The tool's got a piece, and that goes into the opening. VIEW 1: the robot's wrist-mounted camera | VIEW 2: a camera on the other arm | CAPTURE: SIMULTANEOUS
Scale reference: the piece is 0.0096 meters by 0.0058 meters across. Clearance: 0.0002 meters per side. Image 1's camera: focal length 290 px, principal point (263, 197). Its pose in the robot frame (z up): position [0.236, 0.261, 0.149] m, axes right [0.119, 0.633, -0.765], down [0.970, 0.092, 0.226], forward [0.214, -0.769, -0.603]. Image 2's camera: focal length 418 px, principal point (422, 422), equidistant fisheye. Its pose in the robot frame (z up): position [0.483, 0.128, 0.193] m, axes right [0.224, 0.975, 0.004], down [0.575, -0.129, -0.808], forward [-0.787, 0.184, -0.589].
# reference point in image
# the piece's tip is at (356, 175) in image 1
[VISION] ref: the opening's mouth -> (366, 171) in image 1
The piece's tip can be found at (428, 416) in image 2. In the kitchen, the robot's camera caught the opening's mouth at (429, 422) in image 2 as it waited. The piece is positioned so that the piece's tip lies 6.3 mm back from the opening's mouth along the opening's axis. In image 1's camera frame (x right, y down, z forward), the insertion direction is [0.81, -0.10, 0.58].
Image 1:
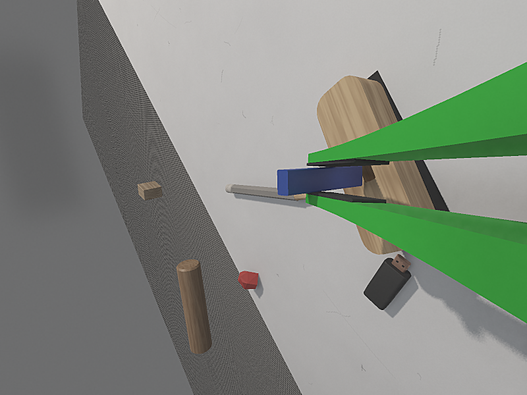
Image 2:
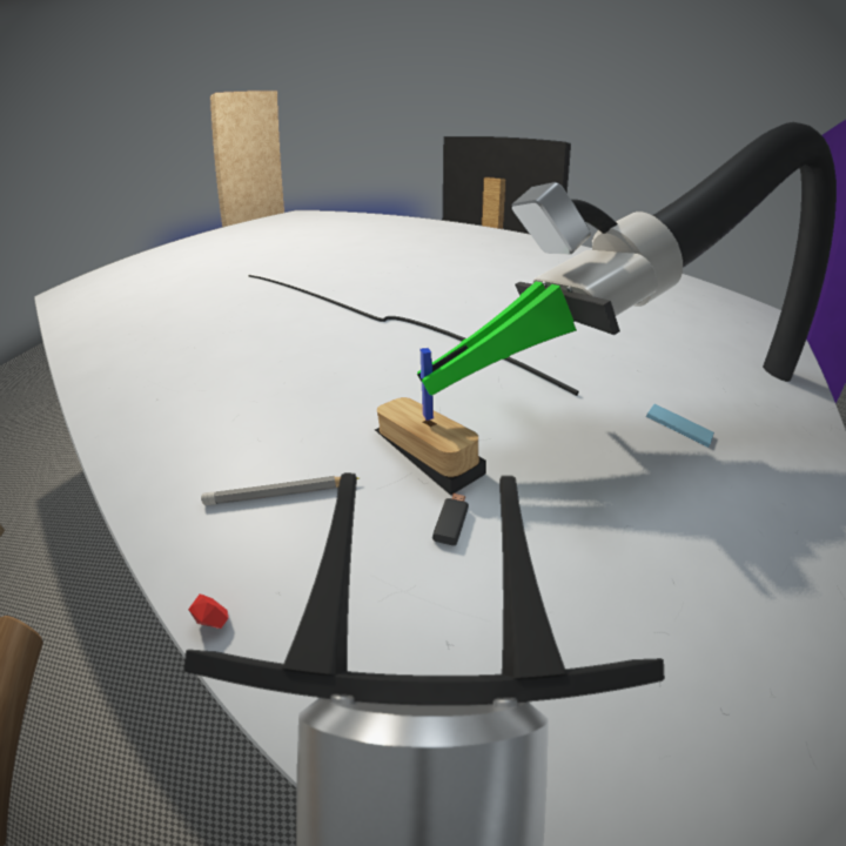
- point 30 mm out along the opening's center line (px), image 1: (323, 174)
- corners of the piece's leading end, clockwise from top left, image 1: (351, 165), (362, 165), (362, 186), (351, 185)
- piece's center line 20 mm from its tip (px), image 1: (329, 178)
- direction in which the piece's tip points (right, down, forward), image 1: [0.78, -0.10, 0.61]
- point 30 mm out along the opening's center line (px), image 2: (426, 382)
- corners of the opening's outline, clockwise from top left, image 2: (421, 421), (428, 418), (437, 423), (430, 427)
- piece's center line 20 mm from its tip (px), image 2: (427, 389)
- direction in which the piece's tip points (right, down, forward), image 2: [0.04, 0.87, 0.49]
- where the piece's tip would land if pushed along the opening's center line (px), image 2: (428, 424)
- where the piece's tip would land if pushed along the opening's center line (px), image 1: (364, 175)

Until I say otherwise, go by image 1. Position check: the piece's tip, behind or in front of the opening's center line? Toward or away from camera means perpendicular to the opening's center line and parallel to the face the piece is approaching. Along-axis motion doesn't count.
behind

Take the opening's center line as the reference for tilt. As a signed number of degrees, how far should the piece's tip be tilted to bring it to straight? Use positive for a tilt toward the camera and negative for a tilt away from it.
+3°

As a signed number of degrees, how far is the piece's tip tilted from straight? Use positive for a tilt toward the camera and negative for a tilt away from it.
-3°

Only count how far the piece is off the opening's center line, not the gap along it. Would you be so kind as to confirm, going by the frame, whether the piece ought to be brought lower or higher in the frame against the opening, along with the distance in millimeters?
Higher, 1.8 mm

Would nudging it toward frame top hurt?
No

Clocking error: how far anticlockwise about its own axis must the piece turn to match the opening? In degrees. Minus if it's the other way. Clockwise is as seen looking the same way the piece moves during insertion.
25

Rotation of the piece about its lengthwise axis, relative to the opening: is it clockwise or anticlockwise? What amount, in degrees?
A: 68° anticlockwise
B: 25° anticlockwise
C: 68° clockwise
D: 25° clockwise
D

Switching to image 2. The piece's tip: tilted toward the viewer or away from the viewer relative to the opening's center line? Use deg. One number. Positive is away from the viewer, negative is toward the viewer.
-1
